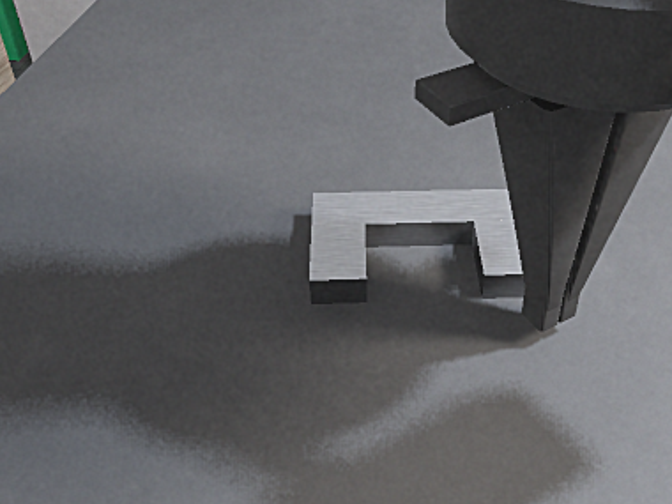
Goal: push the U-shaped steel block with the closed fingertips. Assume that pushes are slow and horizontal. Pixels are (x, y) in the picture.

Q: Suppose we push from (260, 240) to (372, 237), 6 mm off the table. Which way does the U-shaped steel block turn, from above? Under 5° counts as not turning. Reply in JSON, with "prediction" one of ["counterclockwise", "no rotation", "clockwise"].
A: {"prediction": "no rotation"}
